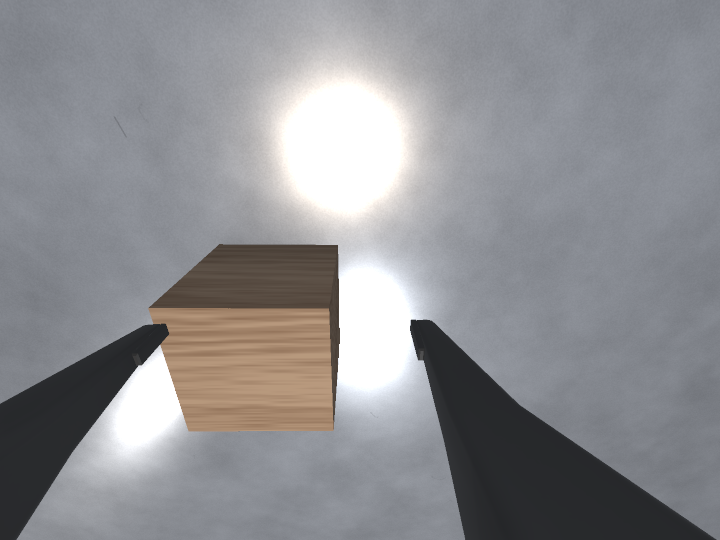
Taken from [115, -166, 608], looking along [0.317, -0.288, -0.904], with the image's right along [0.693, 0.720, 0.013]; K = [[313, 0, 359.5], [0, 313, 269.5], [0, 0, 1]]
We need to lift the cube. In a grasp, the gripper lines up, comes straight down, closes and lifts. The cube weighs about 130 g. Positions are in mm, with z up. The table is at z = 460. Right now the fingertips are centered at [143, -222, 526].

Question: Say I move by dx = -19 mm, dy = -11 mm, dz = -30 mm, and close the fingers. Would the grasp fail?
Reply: Yes

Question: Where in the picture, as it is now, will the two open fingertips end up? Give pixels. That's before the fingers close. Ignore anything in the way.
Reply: [152, 270] and [346, 267]
